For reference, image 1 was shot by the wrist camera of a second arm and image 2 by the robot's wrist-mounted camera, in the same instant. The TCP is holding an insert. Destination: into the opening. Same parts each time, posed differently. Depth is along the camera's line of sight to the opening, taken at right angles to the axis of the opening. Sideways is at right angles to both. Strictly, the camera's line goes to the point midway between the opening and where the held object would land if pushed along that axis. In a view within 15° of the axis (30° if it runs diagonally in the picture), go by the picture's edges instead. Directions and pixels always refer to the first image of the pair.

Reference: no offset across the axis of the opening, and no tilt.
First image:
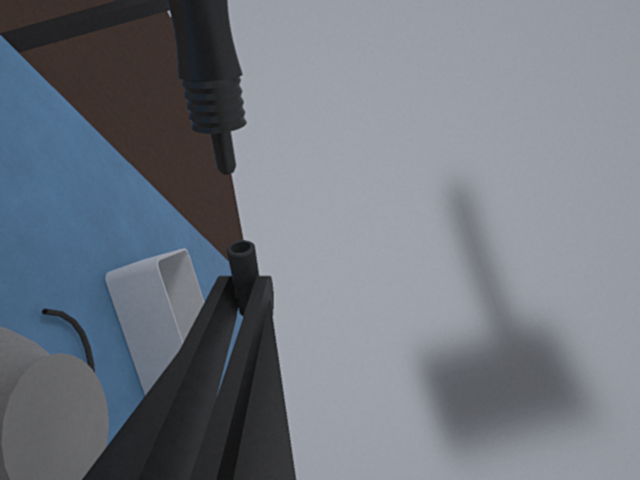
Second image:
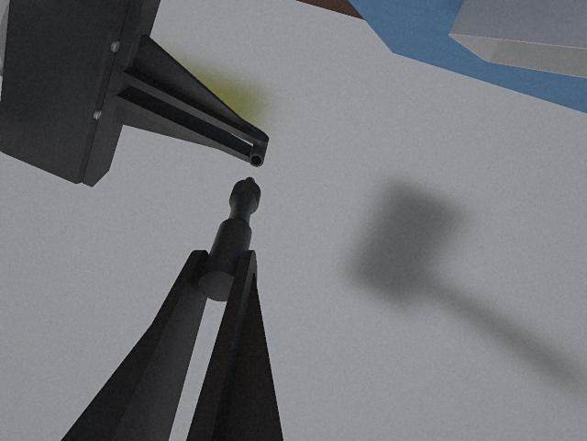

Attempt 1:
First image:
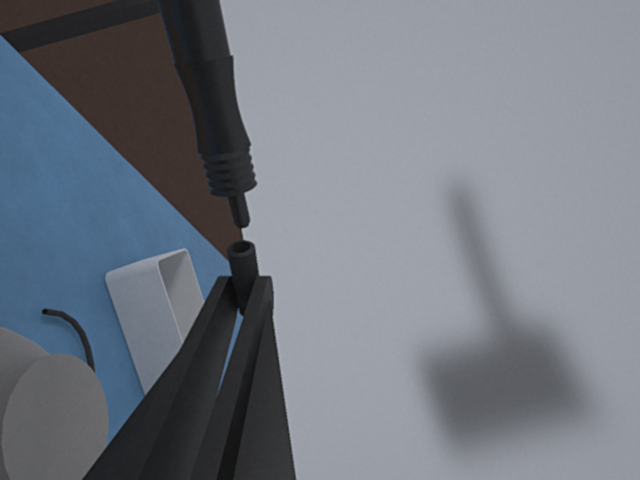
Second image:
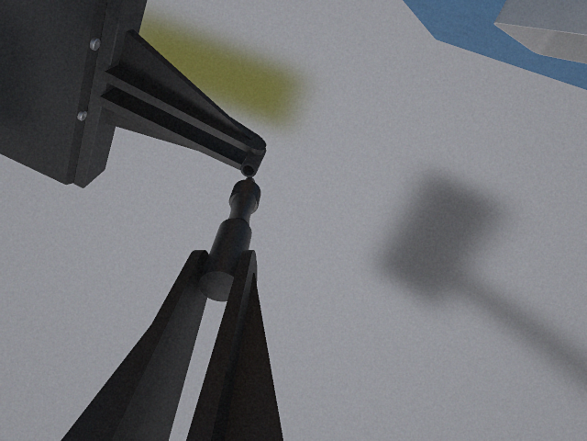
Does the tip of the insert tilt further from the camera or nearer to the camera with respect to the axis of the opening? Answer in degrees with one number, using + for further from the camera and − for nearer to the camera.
-5
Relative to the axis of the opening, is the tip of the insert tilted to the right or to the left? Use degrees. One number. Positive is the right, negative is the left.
4
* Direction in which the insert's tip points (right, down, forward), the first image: [0.11, 0.86, 0.50]

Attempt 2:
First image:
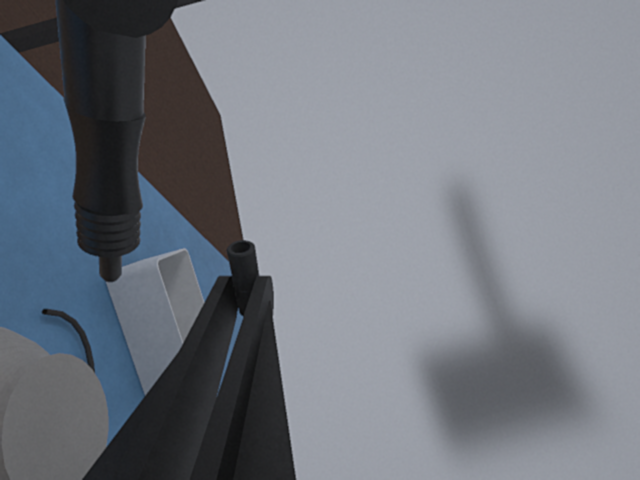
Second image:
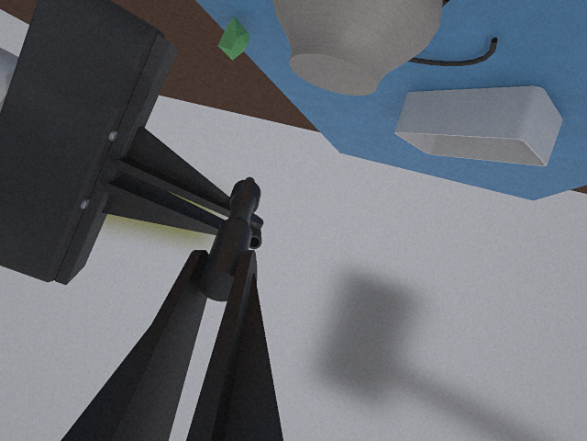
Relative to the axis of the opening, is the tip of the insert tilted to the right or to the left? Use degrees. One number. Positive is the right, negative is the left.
-16
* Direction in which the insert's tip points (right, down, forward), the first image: [-0.28, 0.79, 0.55]

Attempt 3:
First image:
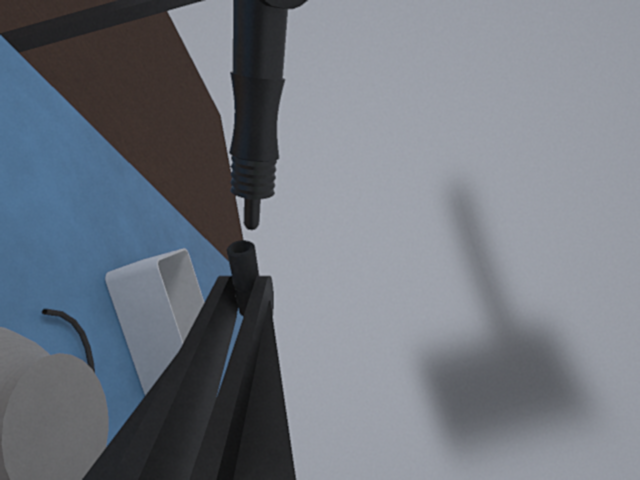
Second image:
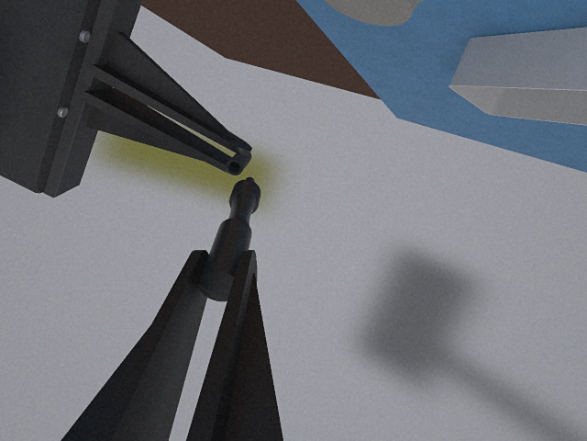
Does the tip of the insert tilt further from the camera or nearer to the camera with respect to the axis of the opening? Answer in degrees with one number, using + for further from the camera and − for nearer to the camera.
-5
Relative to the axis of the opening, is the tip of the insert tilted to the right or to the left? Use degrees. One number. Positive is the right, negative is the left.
-10
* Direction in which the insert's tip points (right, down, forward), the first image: [-0.12, 0.88, 0.46]
